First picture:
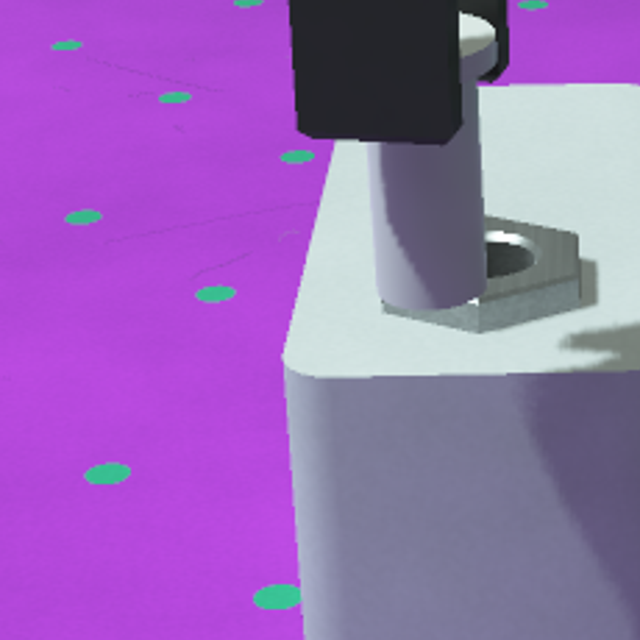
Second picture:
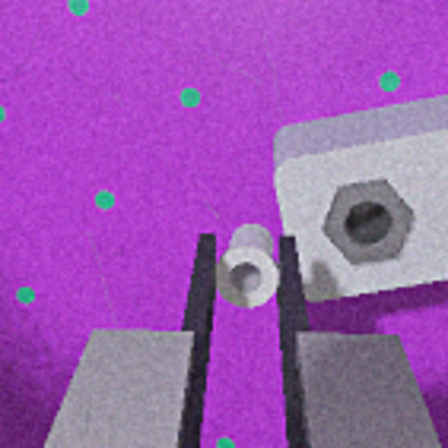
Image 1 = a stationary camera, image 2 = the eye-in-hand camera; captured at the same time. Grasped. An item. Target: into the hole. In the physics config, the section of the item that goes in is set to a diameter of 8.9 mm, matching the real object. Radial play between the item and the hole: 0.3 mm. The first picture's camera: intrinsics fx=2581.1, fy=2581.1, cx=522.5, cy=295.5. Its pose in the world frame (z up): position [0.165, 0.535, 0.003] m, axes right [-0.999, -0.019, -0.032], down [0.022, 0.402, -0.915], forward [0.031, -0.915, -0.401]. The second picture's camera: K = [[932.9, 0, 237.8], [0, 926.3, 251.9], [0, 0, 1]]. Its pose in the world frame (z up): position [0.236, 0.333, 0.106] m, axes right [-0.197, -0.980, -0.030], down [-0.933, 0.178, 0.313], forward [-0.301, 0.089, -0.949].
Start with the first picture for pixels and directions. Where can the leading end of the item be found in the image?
(432, 286)

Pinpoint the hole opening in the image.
(481, 254)

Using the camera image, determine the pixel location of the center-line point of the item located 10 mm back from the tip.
(425, 170)

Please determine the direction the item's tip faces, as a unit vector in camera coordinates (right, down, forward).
[0.04, 0.90, 0.43]

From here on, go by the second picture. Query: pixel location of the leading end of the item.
(252, 243)

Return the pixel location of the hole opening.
(368, 224)

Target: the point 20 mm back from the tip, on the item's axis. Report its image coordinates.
(246, 276)

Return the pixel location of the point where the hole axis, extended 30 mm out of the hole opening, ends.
(385, 270)

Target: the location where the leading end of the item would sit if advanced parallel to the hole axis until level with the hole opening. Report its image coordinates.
(252, 232)

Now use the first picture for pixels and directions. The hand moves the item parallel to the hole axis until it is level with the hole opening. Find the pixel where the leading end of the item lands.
(436, 374)
